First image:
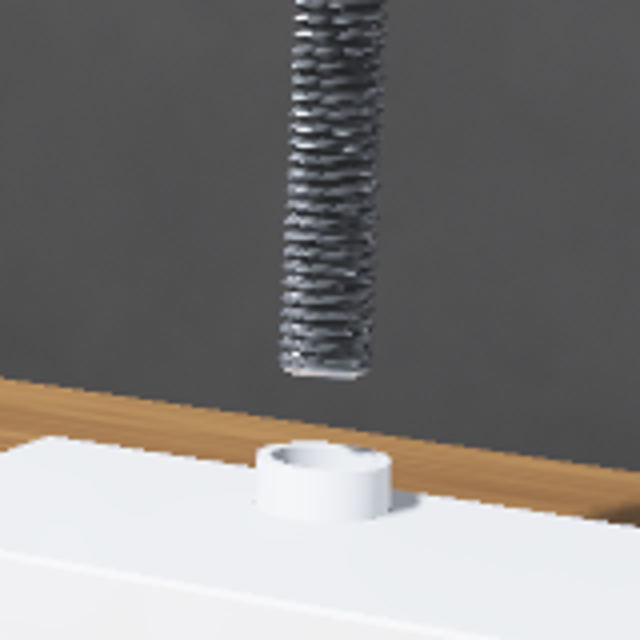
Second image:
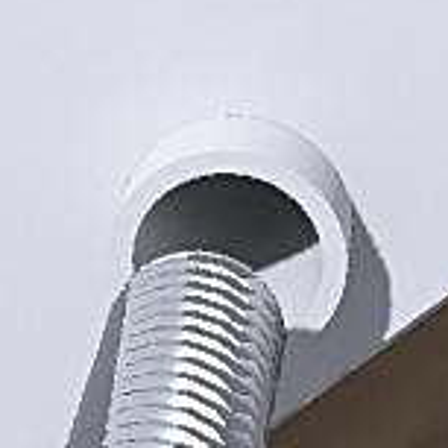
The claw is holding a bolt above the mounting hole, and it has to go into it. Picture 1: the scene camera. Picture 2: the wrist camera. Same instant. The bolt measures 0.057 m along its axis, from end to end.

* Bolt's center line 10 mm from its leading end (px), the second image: (175, 419)
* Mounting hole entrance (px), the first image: (323, 457)
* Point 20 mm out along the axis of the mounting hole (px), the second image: (189, 435)
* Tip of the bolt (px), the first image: (325, 369)

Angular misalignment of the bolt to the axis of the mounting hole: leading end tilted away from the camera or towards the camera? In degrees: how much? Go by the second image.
0 deg
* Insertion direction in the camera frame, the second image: [-0.01, -0.26, 0.97]
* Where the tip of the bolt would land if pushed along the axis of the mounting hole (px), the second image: (216, 251)
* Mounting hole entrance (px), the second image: (227, 261)

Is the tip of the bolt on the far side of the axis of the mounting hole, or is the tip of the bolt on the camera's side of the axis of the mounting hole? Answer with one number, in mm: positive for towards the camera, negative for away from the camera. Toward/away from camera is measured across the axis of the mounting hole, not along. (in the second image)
0

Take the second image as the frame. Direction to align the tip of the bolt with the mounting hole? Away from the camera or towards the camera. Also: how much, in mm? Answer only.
0 mm
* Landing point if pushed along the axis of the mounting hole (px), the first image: (321, 458)
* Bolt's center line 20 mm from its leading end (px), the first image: (333, 179)
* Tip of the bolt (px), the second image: (198, 328)
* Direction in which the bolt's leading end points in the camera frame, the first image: [-0.03, 0.99, 0.10]
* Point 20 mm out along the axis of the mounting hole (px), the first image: (332, 269)
